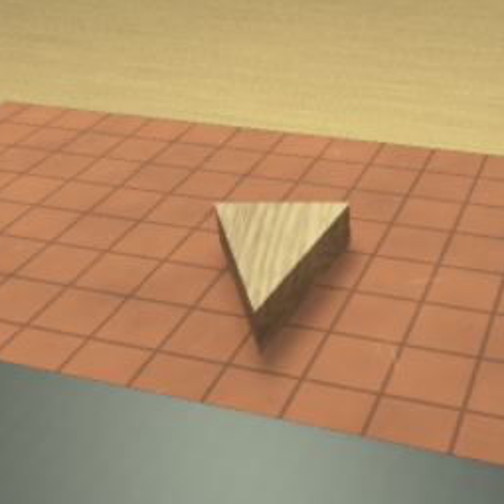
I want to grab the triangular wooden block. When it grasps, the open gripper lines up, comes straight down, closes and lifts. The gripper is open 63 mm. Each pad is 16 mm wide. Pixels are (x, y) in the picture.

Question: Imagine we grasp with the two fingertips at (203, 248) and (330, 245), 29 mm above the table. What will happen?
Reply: The fingers miss it, and close on air.
